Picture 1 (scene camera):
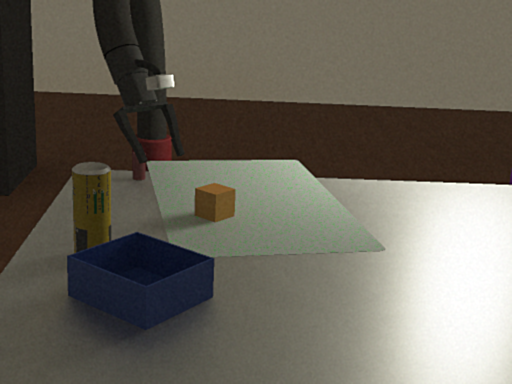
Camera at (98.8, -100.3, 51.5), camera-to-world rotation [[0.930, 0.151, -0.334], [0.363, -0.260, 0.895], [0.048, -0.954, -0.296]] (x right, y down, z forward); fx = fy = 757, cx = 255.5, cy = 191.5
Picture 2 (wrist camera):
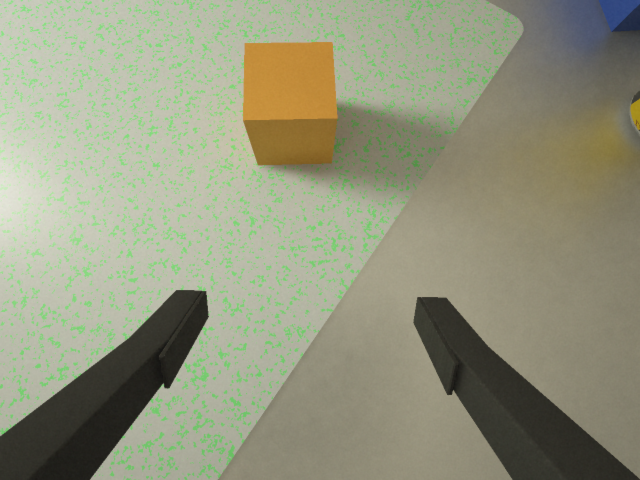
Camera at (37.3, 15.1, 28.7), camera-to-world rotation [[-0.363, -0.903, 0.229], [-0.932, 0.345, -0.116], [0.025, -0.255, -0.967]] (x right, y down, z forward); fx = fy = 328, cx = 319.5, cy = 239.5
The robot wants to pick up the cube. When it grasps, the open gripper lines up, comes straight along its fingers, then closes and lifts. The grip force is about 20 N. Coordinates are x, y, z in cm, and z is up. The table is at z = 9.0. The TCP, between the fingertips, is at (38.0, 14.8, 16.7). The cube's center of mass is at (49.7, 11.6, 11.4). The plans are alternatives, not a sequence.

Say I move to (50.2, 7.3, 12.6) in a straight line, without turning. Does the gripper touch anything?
Yes.

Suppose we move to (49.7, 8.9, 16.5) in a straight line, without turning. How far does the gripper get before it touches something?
All the way

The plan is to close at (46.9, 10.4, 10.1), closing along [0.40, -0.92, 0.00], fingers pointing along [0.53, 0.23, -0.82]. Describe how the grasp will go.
A finger catches its edge, and pushes it aside.

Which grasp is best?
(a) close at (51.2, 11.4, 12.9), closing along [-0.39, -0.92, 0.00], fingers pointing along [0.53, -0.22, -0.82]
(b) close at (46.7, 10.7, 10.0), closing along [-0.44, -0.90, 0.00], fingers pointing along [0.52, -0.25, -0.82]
(a)

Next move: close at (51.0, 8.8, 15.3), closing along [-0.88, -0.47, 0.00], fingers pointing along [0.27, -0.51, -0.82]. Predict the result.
The fingers miss it, and close on air.

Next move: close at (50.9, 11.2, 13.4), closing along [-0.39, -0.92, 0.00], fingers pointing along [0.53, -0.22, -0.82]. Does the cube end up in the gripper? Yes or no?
Yes

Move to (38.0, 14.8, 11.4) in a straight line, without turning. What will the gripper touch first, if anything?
Nothing

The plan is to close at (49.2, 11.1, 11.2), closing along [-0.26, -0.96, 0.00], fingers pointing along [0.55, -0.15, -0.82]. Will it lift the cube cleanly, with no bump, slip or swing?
Yes.

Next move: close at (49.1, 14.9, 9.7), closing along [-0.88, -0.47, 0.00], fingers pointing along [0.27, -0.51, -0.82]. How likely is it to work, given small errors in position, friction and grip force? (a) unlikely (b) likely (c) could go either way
a

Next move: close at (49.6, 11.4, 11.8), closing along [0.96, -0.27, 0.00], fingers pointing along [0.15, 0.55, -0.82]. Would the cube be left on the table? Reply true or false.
false

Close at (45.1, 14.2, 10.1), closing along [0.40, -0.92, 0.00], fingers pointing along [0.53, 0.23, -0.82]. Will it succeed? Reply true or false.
false

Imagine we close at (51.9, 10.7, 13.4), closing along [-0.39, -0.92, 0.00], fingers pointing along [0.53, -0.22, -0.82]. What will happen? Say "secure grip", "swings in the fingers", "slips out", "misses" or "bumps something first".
secure grip

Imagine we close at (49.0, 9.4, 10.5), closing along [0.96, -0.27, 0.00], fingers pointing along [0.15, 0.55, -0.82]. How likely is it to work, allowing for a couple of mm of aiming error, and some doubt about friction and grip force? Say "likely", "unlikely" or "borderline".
likely
